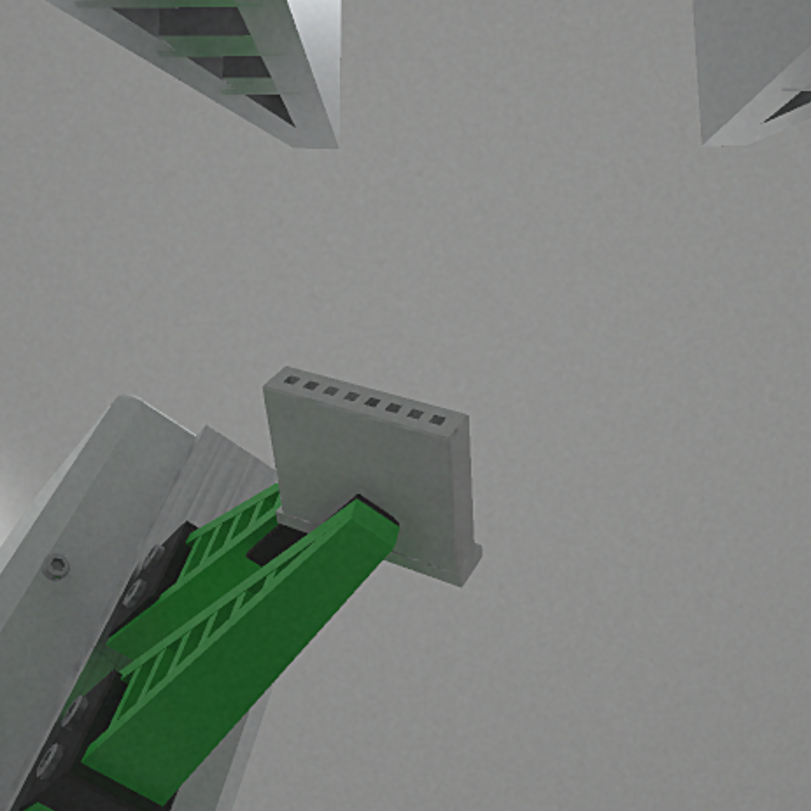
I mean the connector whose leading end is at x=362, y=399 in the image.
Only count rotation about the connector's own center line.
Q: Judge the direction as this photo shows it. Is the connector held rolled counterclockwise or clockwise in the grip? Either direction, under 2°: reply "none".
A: Clockwise
